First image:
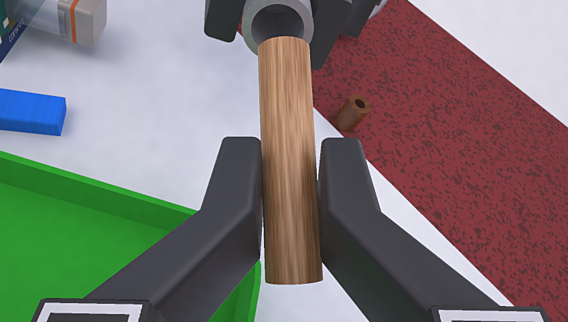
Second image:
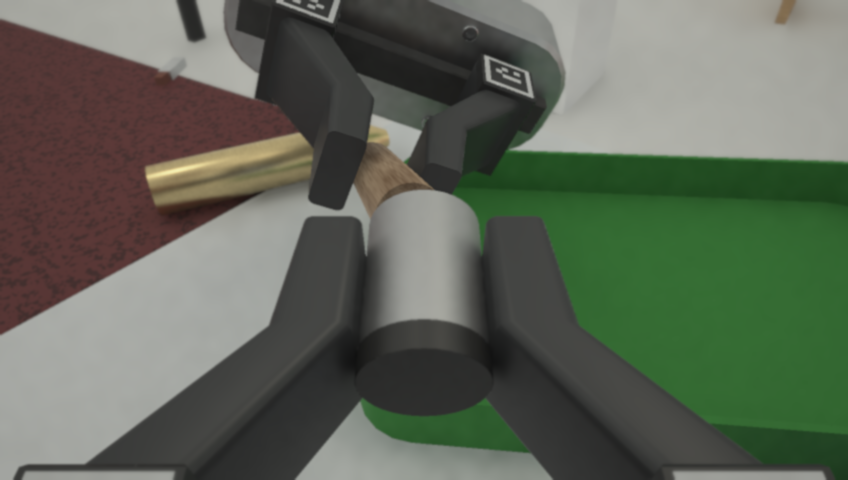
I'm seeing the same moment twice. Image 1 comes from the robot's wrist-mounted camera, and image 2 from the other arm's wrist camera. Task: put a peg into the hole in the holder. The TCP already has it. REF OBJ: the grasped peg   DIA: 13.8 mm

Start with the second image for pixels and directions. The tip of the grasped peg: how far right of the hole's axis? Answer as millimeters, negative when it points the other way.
-2.4
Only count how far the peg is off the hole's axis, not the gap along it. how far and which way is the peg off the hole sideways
2.4 mm left
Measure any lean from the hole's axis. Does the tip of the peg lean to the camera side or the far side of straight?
It leans to the camera side, by 30°.
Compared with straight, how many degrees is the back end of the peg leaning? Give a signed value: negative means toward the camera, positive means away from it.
+30°
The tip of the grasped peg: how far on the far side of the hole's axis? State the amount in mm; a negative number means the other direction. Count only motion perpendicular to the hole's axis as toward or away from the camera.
2.1
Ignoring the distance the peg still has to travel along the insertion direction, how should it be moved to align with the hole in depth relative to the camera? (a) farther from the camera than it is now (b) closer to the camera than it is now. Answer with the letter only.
b
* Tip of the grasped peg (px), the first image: (283, 49)
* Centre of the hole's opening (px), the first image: (277, 30)
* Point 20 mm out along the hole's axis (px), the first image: (278, 73)
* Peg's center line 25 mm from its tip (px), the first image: (287, 140)
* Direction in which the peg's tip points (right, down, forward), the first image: [-0.04, -0.98, 0.18]
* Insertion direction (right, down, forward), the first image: [-0.02, -0.74, 0.67]
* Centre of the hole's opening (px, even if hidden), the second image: (423, 230)
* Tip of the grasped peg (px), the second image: (411, 219)
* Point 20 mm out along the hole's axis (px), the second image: (423, 159)
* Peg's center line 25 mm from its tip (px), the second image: (390, 191)
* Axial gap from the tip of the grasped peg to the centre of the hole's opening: 5.0 mm
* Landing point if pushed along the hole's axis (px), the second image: (410, 238)
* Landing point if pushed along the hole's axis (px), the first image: (283, 39)
